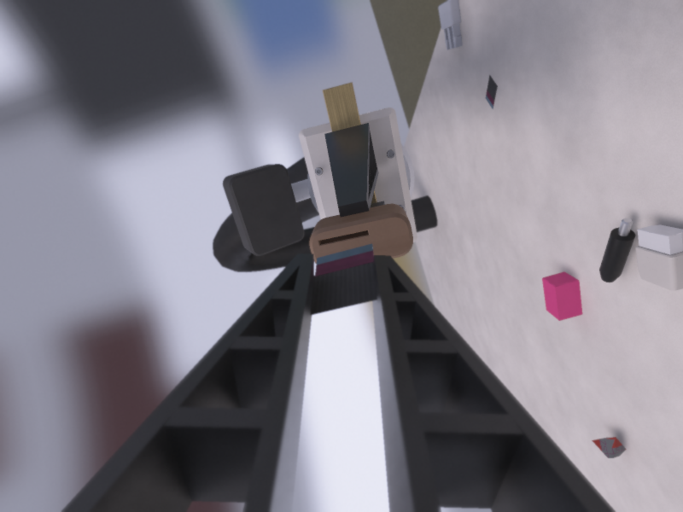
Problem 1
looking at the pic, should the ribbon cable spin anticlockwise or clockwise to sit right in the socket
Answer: clockwise
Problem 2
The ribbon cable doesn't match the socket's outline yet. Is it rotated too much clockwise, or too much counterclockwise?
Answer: It's rotated too much counterclockwise.
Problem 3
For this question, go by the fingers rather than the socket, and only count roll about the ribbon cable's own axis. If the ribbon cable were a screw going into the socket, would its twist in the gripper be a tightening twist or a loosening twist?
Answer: It would be a loosening twist of 18 degrees.
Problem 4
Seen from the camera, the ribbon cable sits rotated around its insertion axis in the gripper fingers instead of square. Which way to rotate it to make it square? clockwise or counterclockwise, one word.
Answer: clockwise
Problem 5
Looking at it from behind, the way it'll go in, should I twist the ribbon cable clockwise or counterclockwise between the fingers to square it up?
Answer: clockwise
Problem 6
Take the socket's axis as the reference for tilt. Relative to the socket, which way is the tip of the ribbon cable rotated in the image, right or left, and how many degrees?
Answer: Left, 4 degrees
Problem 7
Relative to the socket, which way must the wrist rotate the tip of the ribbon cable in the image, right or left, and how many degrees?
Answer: Right, 4 degrees
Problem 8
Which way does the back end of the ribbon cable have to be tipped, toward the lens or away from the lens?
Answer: Toward the lens
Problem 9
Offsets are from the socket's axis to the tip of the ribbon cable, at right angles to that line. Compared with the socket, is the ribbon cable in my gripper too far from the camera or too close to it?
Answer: It's too close to the camera.
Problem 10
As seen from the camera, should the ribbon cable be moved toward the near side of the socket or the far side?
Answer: far
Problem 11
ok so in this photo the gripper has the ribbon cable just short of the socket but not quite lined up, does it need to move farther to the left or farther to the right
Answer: farther to the left
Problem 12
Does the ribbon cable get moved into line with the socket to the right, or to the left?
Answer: left
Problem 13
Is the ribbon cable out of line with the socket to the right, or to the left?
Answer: right
